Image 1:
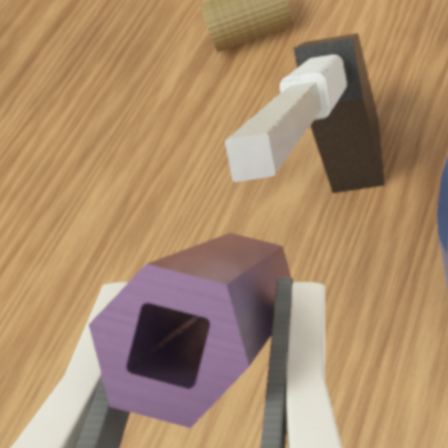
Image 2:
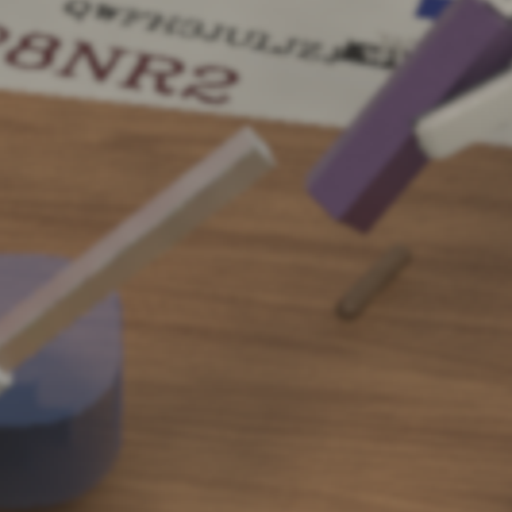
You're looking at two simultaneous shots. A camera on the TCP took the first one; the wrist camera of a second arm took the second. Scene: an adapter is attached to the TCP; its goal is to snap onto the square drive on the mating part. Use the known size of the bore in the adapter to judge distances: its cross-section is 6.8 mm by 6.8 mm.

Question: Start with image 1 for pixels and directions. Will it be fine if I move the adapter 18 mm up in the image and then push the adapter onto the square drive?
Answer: No. Swing the adapter's rear end 13° down in the image, pivoting on its leading end. Roll it 23° counterclockwise, as seen from its rear end. Then make that move, and slide it straight on.
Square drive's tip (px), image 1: [250, 157]
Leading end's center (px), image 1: [245, 284]
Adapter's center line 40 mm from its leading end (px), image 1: [179, 336]
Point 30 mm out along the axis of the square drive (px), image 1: [198, 213]
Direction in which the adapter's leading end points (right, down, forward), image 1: [0.06, 0.05, 1.00]
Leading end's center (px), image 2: [335, 206]
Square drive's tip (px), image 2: [260, 146]
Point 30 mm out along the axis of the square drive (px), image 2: [397, 39]
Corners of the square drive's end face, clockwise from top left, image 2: [245, 125], [266, 146], [275, 167], [254, 146]
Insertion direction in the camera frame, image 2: [-0.79, 0.58, 0.21]
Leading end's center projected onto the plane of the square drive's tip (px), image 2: [323, 215]
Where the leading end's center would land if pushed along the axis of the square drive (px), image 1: [248, 278]
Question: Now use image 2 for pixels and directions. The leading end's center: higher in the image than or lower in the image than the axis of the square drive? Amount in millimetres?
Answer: Lower, 16 mm
